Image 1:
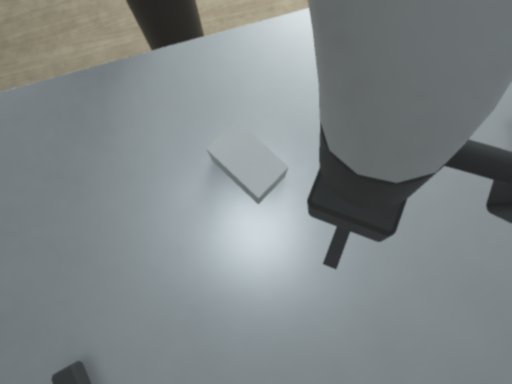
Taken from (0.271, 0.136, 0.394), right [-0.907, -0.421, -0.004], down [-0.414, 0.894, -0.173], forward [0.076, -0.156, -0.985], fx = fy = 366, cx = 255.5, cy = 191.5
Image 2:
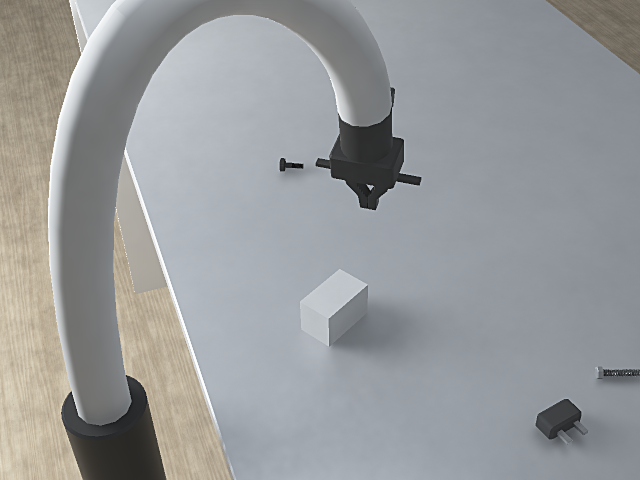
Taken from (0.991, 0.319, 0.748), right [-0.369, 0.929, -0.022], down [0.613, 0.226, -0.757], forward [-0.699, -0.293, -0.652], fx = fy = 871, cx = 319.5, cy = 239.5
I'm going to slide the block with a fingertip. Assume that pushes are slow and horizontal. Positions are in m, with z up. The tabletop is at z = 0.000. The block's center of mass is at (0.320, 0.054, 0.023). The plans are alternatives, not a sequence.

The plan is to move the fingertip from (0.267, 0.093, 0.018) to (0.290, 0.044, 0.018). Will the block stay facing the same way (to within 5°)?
No.

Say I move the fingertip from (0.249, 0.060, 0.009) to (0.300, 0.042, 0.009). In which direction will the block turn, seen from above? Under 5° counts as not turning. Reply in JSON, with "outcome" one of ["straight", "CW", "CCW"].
{"outcome": "CCW"}

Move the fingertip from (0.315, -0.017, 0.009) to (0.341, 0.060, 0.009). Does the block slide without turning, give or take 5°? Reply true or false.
false

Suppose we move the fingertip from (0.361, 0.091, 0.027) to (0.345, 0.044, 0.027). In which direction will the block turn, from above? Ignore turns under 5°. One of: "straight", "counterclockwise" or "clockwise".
clockwise

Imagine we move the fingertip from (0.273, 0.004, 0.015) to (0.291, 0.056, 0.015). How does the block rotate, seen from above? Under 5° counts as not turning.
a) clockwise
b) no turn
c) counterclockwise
a
